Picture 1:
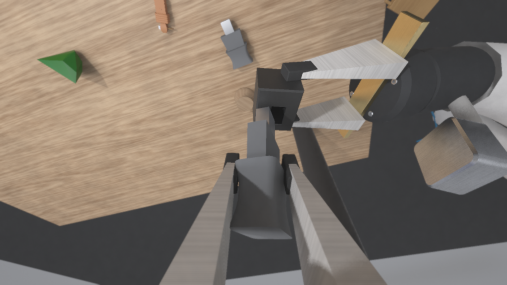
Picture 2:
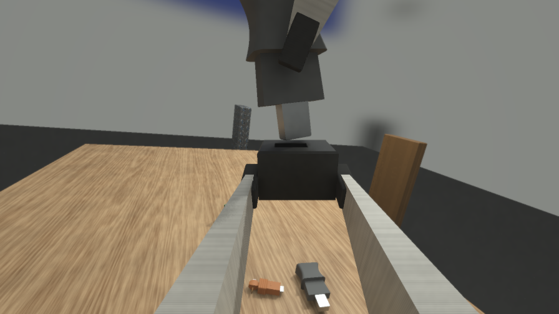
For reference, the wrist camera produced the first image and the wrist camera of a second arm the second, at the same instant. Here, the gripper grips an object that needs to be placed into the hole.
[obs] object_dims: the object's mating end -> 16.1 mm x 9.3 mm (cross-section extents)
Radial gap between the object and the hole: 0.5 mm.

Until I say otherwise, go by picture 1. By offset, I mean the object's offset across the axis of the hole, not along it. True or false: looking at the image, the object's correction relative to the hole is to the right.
True
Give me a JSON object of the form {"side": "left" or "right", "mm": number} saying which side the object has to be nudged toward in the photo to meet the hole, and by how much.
{"side": "right", "mm": 7.8}
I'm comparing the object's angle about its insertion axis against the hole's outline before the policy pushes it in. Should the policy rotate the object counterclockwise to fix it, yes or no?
No.
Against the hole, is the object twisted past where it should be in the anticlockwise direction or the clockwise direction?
anticlockwise
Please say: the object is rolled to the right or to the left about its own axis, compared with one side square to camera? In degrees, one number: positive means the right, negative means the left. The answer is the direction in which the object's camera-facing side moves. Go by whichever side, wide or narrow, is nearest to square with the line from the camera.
-16.4
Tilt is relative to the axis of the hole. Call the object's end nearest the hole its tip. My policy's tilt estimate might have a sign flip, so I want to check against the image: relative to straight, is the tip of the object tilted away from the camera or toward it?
The tip is tilted toward the camera.
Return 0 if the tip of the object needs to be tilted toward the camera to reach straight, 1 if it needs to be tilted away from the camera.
1
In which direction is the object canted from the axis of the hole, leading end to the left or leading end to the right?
right
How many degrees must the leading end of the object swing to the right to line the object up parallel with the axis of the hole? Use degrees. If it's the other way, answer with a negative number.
-5.3
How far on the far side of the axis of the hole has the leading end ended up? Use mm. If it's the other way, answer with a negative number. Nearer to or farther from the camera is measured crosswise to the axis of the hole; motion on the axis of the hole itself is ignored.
-4.9
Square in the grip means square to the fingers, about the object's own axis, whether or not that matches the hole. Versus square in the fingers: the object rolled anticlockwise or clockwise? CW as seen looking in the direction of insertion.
anticlockwise
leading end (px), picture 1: x=265, y=114
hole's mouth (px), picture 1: x=276, y=116
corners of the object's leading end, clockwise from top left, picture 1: x=256, y=108, x=268, y=106, x=274, y=120, x=262, y=122
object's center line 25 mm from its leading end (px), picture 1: x=265, y=144
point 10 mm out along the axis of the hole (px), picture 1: x=278, y=125
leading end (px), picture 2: x=295, y=137
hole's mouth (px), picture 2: x=290, y=145
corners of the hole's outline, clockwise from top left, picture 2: x=275, y=143, x=305, y=143, x=307, y=147, x=274, y=147
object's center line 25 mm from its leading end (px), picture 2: x=290, y=93
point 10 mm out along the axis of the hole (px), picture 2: x=290, y=126
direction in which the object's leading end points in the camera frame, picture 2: [0.12, 0.97, 0.20]
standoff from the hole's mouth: 2.4 mm
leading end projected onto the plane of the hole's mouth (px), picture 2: x=295, y=141
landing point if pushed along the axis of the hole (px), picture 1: x=265, y=112
